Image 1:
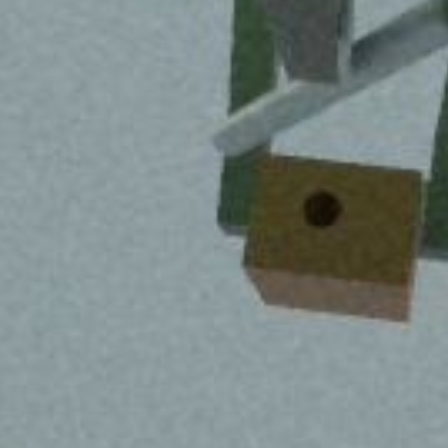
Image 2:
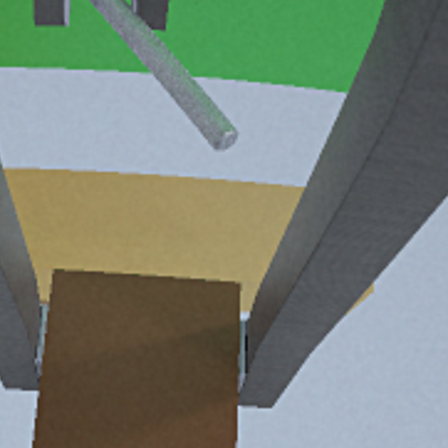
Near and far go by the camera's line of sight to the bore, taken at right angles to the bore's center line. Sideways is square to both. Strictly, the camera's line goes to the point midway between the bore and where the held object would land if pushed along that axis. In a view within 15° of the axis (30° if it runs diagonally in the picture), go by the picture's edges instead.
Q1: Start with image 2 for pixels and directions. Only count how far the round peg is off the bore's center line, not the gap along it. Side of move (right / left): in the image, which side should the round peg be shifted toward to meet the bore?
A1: Left
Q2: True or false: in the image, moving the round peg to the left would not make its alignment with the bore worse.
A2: True
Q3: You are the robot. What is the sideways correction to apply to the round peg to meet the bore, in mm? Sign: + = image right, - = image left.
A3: -13.5 mm
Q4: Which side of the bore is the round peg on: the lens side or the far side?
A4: the far side
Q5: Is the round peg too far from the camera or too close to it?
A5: Too far from the camera, by 2.0 mm.
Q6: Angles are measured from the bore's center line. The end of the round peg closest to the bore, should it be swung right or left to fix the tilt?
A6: It should be swung left.
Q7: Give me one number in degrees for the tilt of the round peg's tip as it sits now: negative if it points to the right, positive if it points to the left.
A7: -35.7°
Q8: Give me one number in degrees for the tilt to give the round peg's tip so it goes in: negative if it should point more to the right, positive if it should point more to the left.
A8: +35.7°
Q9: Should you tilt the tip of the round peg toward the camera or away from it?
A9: toward
